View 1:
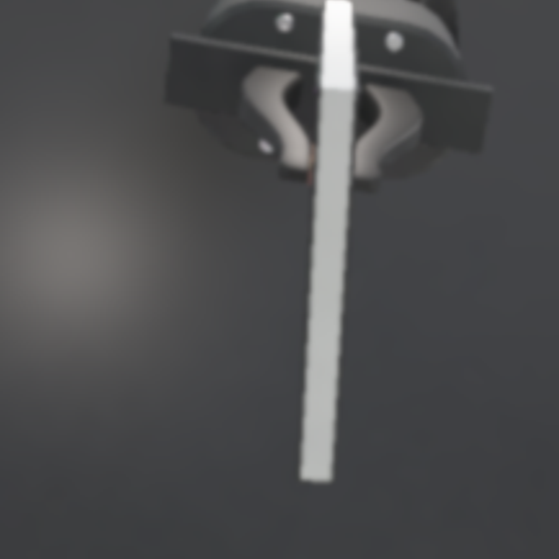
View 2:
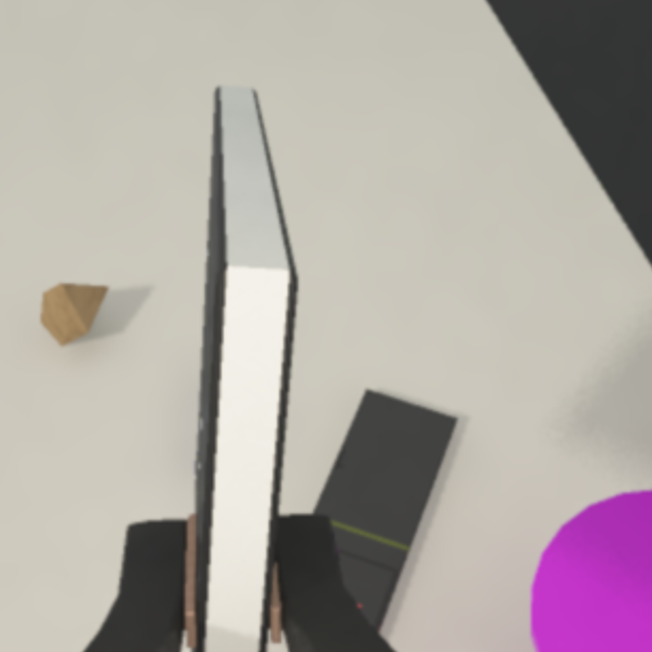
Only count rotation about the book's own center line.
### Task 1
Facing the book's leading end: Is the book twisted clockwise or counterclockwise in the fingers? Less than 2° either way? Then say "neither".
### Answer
counterclockwise
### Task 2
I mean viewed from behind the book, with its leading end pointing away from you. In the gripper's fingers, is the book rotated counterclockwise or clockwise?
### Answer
clockwise
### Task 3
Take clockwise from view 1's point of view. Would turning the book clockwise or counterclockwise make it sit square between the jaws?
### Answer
clockwise
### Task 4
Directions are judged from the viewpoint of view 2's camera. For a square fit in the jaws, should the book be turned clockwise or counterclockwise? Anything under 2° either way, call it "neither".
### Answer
counterclockwise
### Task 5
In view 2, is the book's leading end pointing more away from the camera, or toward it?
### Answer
away
